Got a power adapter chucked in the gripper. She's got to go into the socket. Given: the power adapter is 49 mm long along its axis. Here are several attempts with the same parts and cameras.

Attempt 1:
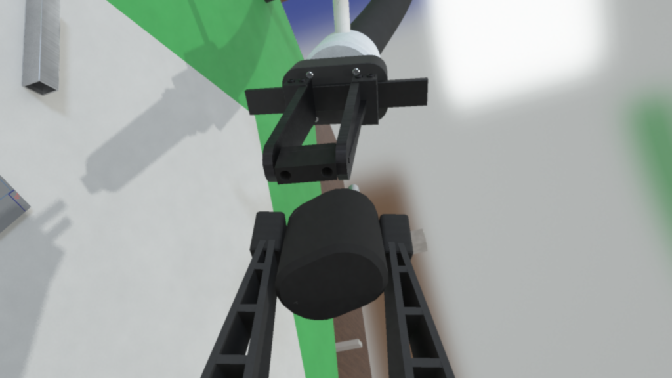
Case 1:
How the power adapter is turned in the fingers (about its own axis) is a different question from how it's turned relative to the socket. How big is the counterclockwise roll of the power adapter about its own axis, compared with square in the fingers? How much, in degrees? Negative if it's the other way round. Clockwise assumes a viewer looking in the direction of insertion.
31.8
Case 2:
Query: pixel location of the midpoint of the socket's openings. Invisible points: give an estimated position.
(306, 174)
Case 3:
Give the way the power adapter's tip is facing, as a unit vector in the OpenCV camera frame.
[0.00, -0.49, 0.87]

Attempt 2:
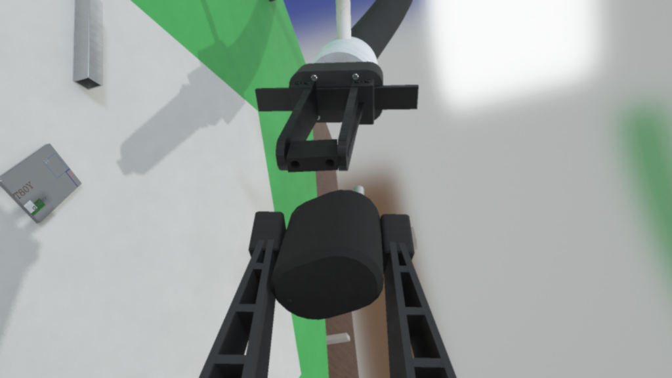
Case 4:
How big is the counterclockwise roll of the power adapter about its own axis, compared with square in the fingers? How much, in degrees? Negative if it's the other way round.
28.4
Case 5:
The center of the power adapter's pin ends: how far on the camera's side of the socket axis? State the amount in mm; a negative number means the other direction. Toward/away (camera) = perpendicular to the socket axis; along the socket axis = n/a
12.2
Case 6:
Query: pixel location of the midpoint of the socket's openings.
(312, 164)
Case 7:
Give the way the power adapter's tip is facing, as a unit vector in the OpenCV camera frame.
[0.07, -0.51, 0.86]

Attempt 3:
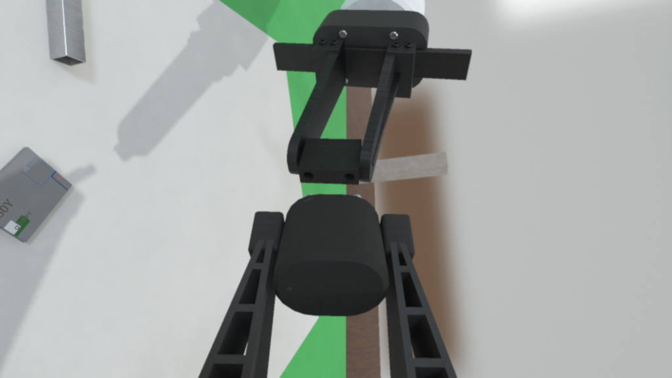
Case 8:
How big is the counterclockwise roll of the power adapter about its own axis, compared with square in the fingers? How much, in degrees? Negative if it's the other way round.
0.3
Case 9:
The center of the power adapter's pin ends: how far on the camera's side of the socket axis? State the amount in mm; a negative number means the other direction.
7.7
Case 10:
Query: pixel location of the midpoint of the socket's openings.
(328, 177)
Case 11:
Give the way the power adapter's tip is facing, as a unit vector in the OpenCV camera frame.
[0.00, -0.51, 0.86]

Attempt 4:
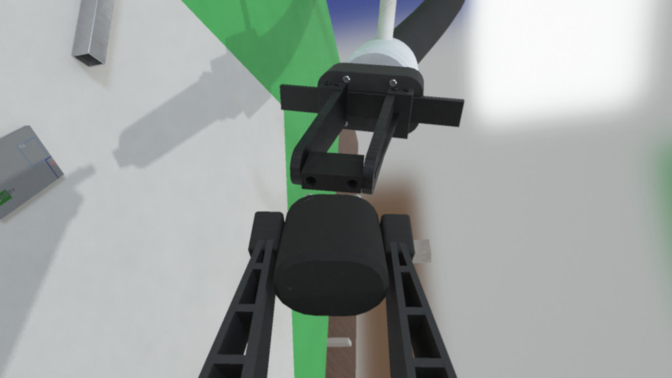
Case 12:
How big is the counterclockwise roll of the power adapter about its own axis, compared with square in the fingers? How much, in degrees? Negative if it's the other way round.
0.0
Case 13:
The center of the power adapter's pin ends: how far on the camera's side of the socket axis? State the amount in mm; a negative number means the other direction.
4.5
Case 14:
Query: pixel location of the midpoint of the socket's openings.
(331, 183)
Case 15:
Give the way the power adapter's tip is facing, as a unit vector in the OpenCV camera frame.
[0.00, -0.51, 0.86]

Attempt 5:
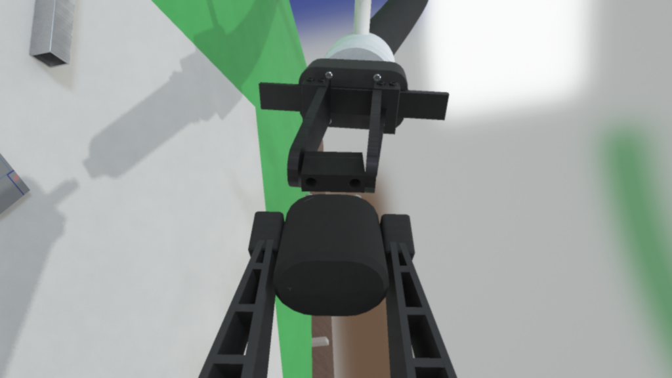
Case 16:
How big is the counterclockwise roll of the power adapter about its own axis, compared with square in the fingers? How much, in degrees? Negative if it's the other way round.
0.0
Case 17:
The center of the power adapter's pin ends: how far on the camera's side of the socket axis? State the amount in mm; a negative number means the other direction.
0.0
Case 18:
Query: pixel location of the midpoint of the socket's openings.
(333, 183)
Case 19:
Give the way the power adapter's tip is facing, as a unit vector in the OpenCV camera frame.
[0.00, -0.51, 0.86]

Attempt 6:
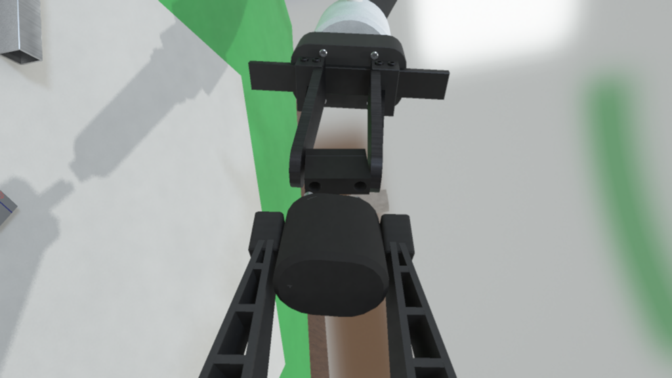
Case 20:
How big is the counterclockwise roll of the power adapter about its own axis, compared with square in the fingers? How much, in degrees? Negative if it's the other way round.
-4.8
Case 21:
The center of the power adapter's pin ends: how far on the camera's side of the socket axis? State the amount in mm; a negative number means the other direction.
-0.2
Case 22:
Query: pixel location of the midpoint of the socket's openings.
(337, 186)
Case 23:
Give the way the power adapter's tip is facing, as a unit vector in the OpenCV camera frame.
[0.00, -0.51, 0.86]

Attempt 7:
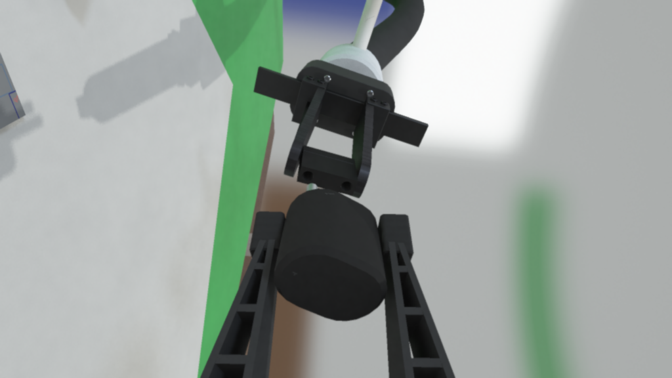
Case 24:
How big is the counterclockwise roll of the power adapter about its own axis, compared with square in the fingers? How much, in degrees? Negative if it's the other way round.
-29.9
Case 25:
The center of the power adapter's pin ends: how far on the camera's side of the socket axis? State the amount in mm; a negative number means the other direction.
5.8
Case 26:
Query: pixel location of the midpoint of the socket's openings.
(327, 181)
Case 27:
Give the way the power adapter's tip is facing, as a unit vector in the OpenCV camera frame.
[0.00, -0.51, 0.86]

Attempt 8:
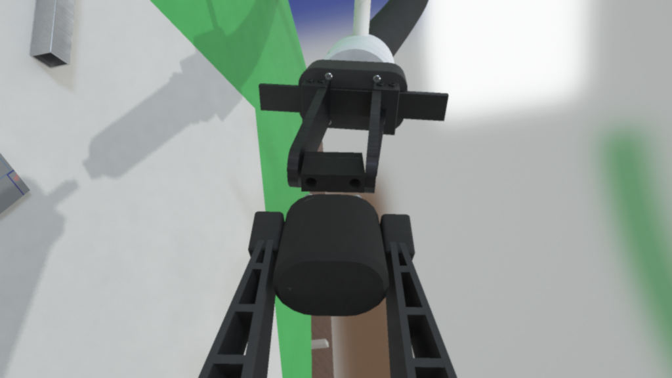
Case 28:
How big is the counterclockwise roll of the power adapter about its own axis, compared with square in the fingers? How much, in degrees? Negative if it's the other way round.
0.0
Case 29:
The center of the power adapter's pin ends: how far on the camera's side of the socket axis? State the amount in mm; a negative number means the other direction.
0.0
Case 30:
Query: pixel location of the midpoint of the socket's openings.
(333, 183)
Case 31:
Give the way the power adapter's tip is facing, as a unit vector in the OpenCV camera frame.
[0.00, -0.51, 0.86]
